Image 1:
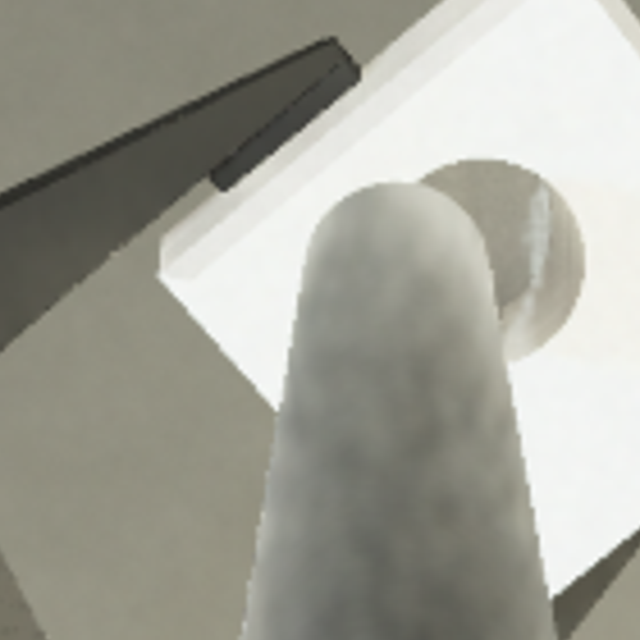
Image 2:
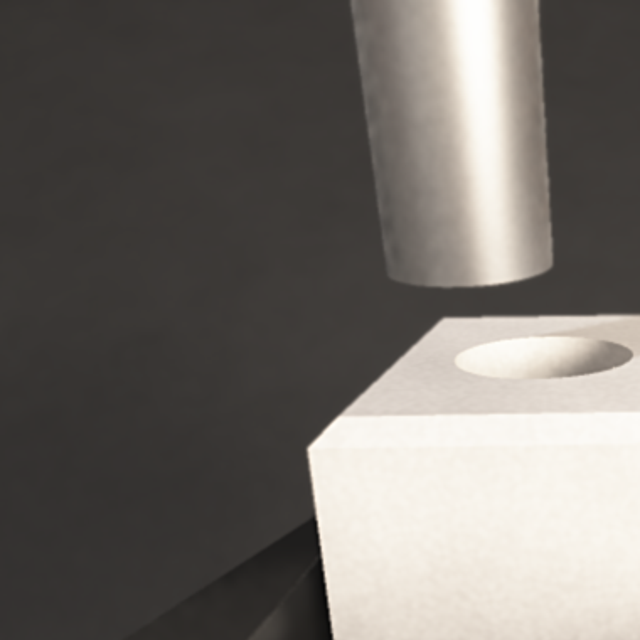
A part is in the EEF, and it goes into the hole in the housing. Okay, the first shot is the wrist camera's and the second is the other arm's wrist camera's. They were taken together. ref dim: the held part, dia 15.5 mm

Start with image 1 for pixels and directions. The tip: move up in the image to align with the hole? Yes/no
No
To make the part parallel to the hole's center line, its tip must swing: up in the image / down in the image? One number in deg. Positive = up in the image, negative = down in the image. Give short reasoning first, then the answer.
Tip at x=396, y=273
50 mm back along its center line: x=397, y=460
If it were straight, that would be at x=461, y=419
The difference has a component of 40.0 px down in the image
At about 15.72 px/mm, that's 40.0 / 15.72 = 2.5 mm
Its back end leans asin(2.5 / 50) = 3° that way, so its tip points up in the image
Answer: -3
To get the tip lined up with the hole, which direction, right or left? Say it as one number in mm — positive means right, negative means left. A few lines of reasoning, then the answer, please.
Tip at x=396, y=273, hole at x=480, y=264
Gap along the axis ≈ 10.2 mm
Pushed straight in, it lands at x=387, y=253
Its miss has a component of 93.5 px left
Scale that way ≈ 11.39 px/mm
Offset = 93.5 / 11.39 = 8.2 mm
Answer: +8.2
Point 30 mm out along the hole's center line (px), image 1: x=527, y=334
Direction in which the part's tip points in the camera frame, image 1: [-0.05, -0.35, 0.94]
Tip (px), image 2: x=471, y=266
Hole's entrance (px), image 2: x=544, y=355
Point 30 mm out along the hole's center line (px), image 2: x=531, y=47
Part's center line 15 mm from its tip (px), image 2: x=455, y=98
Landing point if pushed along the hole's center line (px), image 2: x=478, y=370
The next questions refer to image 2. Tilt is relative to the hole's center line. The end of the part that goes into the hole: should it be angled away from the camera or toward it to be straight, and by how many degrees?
Toward the camera, 5°
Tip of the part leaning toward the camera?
No
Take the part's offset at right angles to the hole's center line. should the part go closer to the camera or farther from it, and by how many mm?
farther from the camera, 4.8 mm
